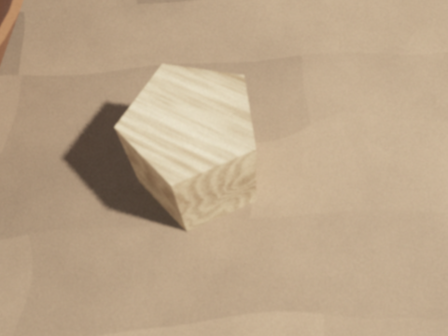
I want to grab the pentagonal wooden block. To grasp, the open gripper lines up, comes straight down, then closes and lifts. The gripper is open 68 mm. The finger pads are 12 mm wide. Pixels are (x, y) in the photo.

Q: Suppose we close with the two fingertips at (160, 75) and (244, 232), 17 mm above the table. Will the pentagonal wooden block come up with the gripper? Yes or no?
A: Yes
